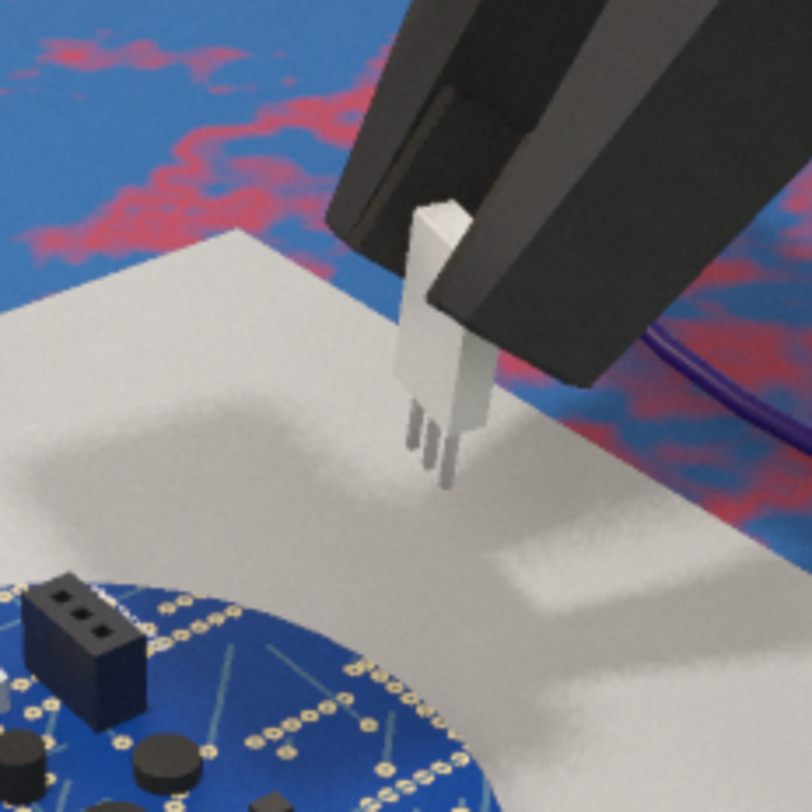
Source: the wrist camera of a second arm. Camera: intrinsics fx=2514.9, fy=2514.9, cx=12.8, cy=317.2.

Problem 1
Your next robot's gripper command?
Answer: Tilt the held plug's tail end 4° left and 5° farther from the camera, pivoting on its lower end. Roll it 12° counterclockwise, as seen from its tail end. Move the held plug 34.7 mm left and 23.4 mm closer to the camera. Then push it straight in.
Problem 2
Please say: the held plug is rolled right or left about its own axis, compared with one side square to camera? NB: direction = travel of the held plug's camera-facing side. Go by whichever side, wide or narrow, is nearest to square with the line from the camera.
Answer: Right
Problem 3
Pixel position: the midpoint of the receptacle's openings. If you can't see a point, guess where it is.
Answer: [82, 612]
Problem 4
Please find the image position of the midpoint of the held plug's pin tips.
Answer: [428, 466]
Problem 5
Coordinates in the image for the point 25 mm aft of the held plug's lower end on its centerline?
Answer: [458, 268]
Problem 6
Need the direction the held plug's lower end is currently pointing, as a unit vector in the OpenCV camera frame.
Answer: [-0.02, 0.82, 0.58]
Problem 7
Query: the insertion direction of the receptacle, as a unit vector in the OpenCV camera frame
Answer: [0.04, 0.87, 0.50]
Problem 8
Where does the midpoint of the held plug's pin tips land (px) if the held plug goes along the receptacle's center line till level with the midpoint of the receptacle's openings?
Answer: [427, 486]
